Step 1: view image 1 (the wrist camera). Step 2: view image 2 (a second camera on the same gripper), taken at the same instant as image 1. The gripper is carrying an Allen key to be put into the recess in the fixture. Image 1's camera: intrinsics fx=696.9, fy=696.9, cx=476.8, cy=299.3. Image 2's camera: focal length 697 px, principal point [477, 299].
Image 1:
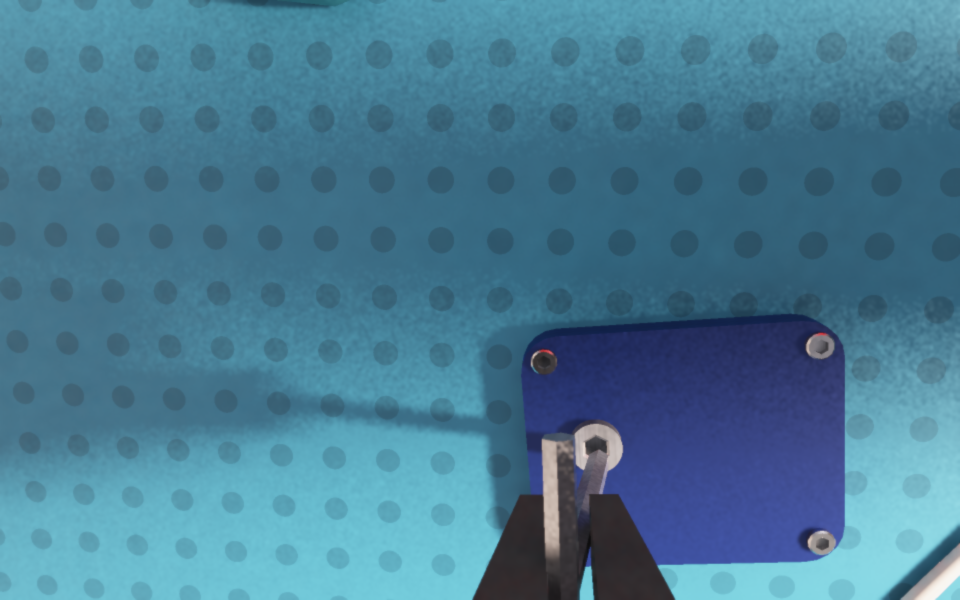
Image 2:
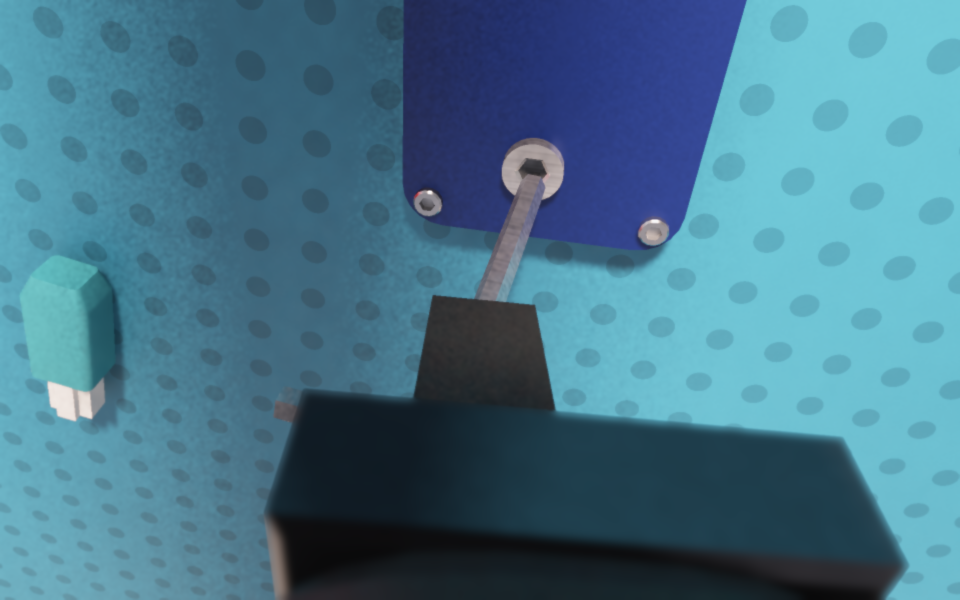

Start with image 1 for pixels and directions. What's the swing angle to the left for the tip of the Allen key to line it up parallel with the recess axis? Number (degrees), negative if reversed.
7.1

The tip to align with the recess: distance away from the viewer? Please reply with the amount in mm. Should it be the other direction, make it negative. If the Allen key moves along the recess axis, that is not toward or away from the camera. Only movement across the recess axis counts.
-0.5

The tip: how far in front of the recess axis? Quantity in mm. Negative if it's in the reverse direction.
-0.5

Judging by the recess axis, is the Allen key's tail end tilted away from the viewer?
no

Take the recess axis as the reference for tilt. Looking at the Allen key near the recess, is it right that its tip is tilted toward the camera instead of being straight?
No

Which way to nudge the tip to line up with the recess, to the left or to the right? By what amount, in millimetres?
left, 0.3 mm

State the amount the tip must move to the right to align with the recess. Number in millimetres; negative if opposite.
-0.3
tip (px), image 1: [599, 459]
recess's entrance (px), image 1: [596, 448]
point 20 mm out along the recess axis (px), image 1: [601, 488]
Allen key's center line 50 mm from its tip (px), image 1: [571, 557]
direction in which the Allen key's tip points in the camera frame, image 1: [0.25, -0.07, 0.97]
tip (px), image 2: [533, 183]
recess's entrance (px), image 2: [532, 173]
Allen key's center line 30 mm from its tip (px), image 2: [493, 290]
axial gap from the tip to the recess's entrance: 4.9 mm
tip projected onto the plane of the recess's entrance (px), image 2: [535, 172]
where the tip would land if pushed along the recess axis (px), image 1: [597, 450]

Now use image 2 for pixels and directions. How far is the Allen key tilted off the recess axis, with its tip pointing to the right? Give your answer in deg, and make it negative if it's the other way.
6.7

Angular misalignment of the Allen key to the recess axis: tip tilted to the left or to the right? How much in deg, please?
right, 6.7°
